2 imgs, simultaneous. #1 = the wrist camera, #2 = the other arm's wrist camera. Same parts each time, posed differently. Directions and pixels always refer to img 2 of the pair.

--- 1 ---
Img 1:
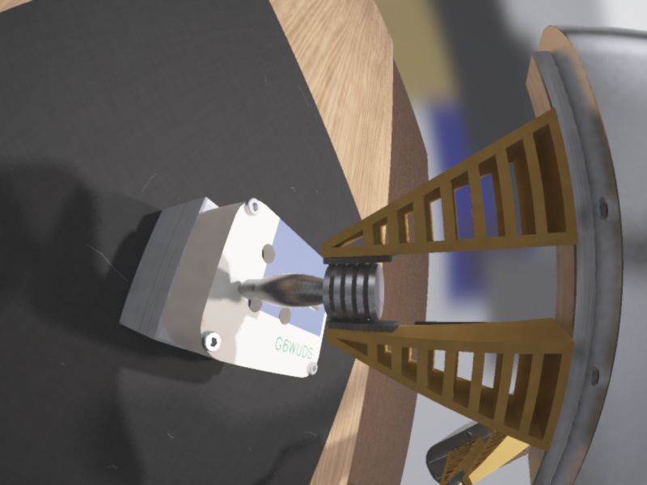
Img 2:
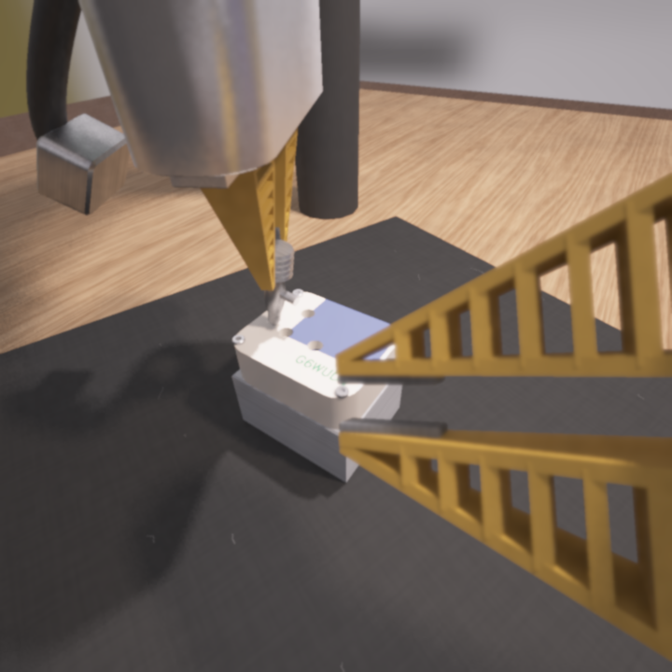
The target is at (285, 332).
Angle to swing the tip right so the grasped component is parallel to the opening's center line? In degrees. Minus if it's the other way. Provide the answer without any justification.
8
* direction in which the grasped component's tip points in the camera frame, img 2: [-0.12, 0.74, 0.66]

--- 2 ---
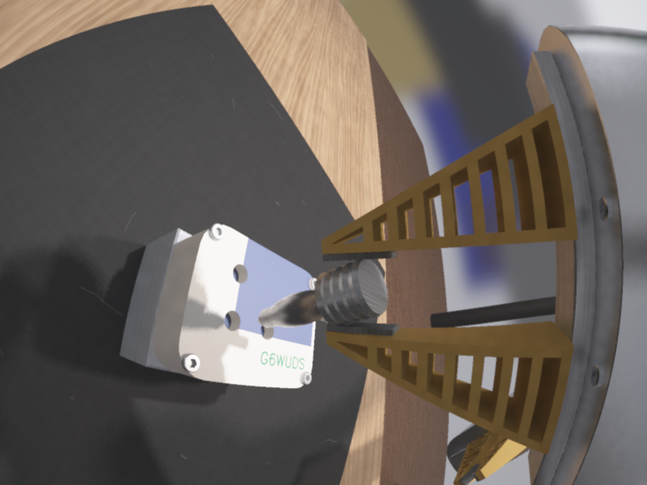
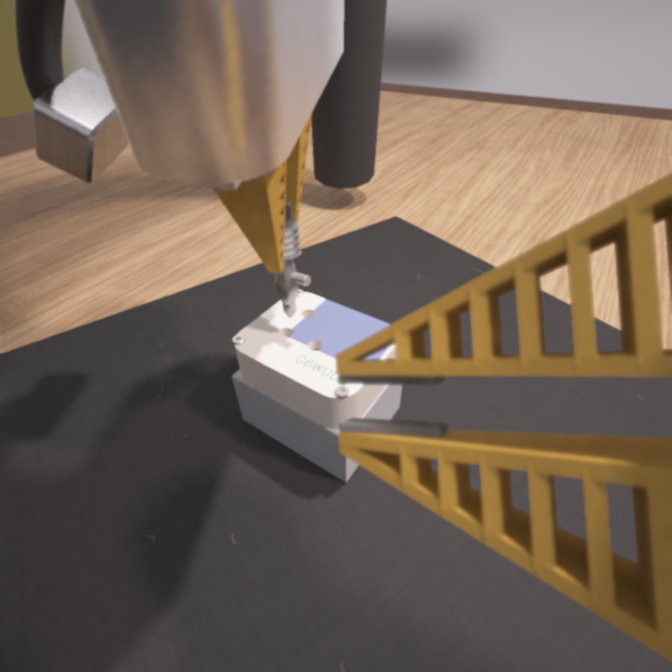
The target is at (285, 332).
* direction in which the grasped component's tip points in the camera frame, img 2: [0.04, 0.86, 0.51]

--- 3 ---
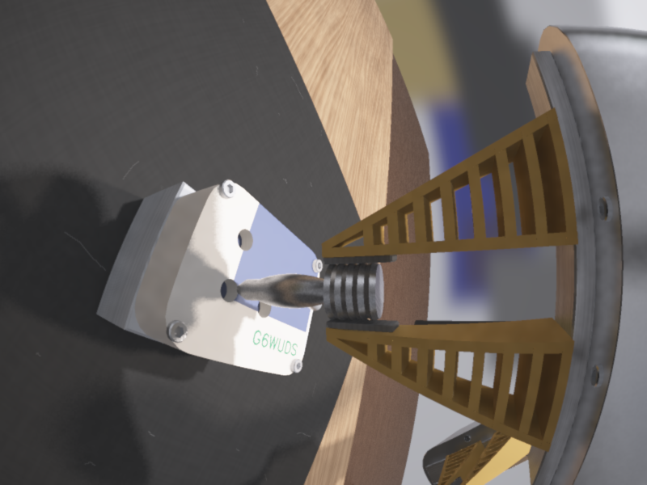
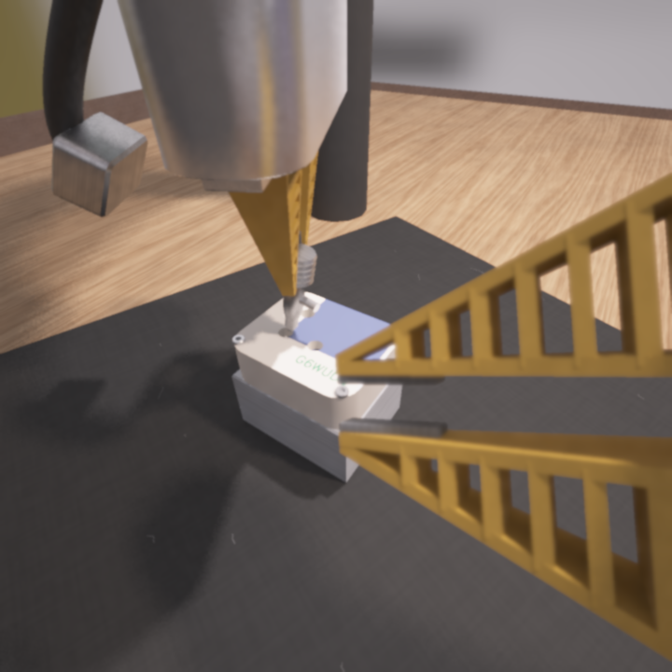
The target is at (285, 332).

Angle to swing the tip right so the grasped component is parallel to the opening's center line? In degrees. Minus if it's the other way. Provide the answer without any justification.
9
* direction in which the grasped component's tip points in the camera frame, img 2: [-0.15, 0.74, 0.66]

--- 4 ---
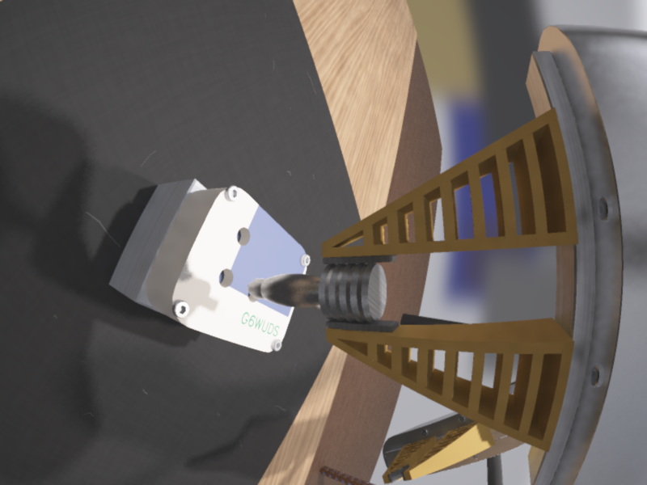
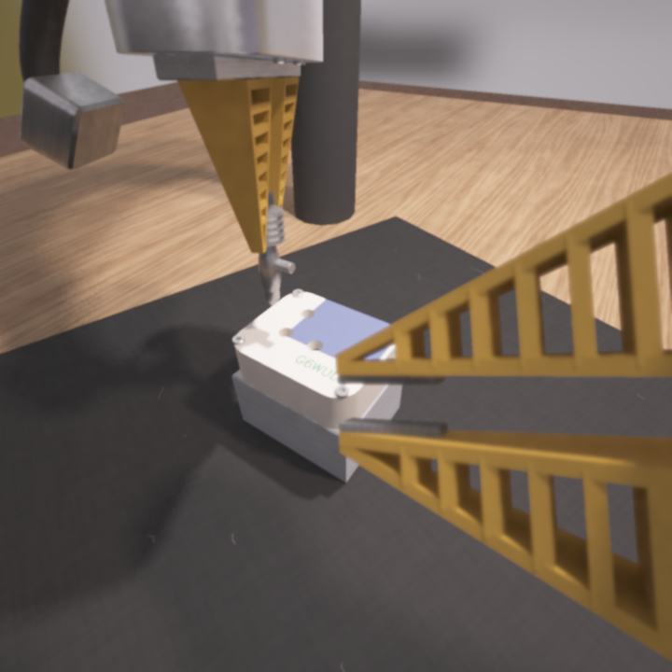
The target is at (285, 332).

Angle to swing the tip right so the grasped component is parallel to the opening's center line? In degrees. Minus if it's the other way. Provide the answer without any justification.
3
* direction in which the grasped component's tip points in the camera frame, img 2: [0.00, 0.84, 0.54]

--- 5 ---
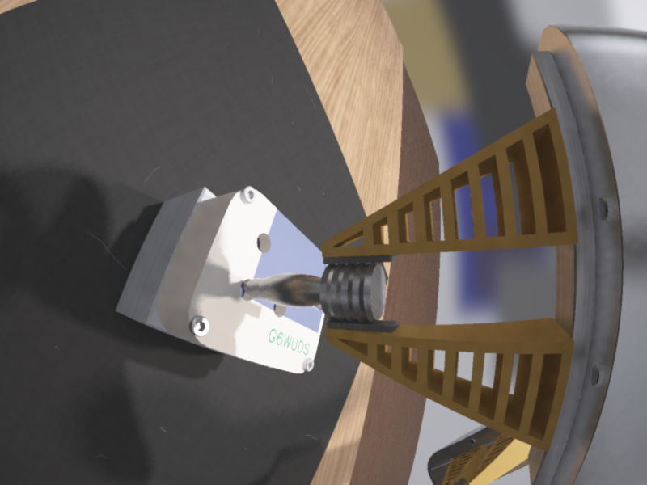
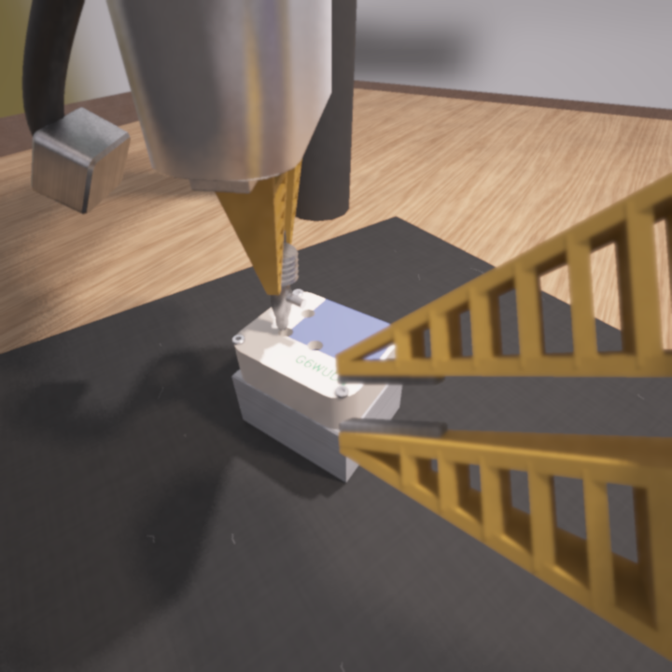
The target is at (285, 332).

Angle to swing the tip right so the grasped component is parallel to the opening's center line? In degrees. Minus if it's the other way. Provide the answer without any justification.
4
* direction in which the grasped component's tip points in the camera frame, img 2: [-0.06, 0.75, 0.66]
